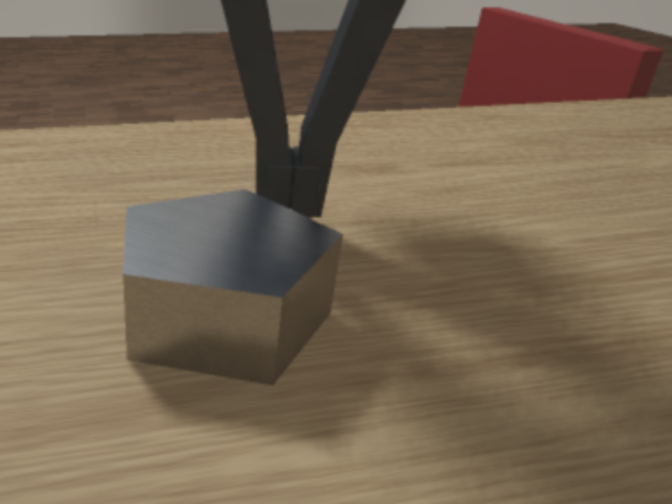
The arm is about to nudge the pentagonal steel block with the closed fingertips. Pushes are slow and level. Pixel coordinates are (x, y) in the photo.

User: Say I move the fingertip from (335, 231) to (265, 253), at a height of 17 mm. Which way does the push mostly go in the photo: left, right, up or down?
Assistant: left

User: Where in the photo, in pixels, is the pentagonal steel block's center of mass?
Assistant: (221, 277)

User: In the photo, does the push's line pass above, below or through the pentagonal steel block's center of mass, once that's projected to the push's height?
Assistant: Through it

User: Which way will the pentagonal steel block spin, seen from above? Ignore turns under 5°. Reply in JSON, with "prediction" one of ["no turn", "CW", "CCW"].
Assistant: {"prediction": "no turn"}
